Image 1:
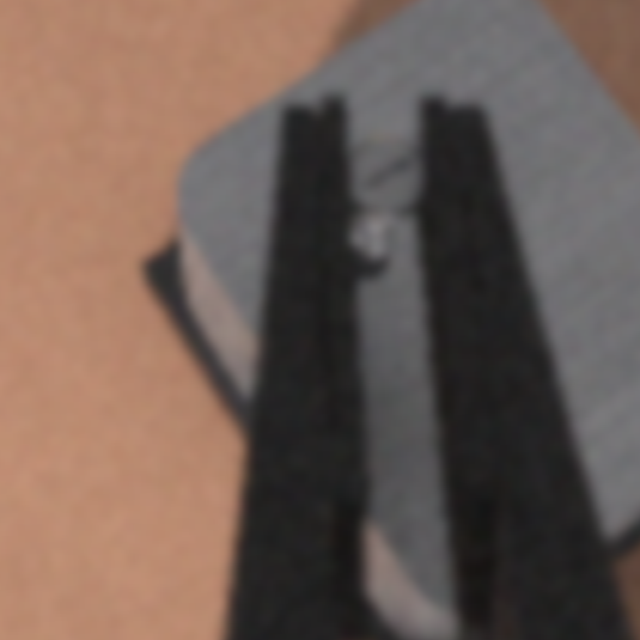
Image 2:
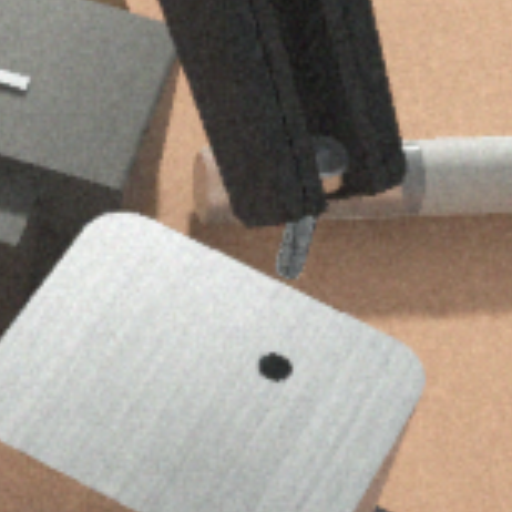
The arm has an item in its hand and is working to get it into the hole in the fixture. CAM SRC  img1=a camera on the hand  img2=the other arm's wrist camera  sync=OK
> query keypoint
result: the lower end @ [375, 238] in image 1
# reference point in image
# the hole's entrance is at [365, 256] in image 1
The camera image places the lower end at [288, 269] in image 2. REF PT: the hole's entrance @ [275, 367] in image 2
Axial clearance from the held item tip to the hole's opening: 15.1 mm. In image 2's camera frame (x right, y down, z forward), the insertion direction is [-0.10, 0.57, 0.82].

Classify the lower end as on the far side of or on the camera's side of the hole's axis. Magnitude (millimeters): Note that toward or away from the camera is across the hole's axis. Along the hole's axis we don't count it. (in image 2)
1.5 mm to the far side
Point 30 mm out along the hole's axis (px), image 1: [380, 157]
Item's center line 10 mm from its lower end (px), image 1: [381, 205]
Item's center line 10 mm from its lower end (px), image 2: [306, 207]
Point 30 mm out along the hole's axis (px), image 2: [328, 190]
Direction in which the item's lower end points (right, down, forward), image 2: [-0.10, 0.57, 0.82]
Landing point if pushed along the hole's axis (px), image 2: [264, 353]
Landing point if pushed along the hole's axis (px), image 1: [367, 283]
